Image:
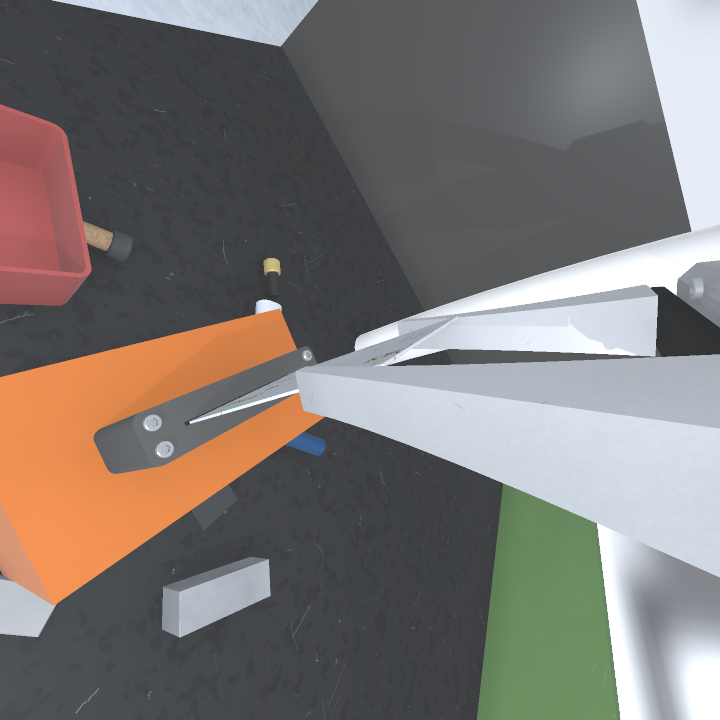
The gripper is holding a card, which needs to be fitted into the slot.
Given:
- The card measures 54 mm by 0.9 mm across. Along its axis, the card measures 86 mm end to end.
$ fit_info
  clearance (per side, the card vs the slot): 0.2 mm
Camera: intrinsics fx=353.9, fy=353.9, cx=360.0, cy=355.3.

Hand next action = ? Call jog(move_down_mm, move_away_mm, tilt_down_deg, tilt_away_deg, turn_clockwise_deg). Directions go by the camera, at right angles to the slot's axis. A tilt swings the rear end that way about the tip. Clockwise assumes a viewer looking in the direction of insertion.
jog(-0.1, 0.0, 0, 0, 0)
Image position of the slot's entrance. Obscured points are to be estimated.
(244, 395)
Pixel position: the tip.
(248, 394)
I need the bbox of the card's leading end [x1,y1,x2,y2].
[192, 374, 290, 422]
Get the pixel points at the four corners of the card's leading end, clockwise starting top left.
(192, 420), (289, 374), (290, 375), (193, 422)
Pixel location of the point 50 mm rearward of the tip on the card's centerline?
(334, 366)
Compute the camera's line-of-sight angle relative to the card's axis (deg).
35°
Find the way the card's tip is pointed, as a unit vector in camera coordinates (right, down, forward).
[-0.77, 0.25, 0.59]
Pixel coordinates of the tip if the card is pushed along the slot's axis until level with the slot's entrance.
(244, 395)
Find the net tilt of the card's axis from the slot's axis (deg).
0°
